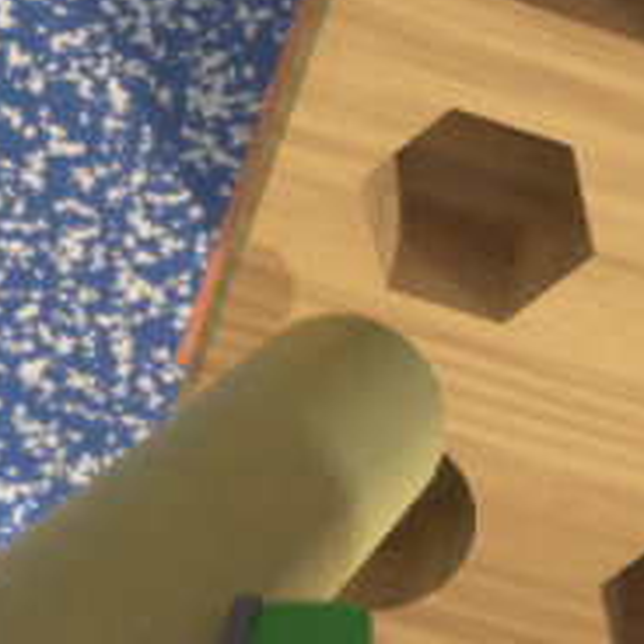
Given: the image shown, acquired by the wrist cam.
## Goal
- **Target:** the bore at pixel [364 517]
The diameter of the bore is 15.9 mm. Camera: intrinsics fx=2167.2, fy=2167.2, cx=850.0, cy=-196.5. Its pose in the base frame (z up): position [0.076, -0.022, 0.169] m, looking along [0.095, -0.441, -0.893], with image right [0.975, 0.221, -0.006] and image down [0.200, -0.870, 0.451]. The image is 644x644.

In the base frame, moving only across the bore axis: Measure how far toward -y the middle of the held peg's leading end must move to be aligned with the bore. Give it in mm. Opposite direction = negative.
+13
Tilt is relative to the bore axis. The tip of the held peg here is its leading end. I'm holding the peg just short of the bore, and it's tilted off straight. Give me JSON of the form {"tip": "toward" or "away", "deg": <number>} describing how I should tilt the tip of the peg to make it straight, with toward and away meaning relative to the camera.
{"tip": "toward", "deg": 13}
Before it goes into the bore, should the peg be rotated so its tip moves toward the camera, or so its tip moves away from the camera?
It should be rotated so its tip moves toward the camera.
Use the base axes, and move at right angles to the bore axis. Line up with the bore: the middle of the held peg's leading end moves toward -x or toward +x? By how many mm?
+x, 2 mm
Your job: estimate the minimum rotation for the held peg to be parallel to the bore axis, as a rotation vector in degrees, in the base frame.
[13, 12, -2]
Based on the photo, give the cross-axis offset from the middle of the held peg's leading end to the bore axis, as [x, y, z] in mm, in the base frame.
[2.3, -13.1, 2.2]
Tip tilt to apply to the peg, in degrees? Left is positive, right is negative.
+13°
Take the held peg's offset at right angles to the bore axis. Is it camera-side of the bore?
Yes.
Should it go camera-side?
No.
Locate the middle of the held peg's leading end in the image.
[340, 419]
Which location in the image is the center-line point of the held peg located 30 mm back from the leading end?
[152, 601]
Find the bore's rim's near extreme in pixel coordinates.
[389, 424]
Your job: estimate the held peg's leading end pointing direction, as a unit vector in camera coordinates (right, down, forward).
[0.09, -0.03, 1.00]
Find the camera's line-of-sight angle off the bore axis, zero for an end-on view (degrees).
37°
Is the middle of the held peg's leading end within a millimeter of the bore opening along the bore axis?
no
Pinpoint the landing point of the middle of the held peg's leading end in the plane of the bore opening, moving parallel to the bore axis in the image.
[360, 351]
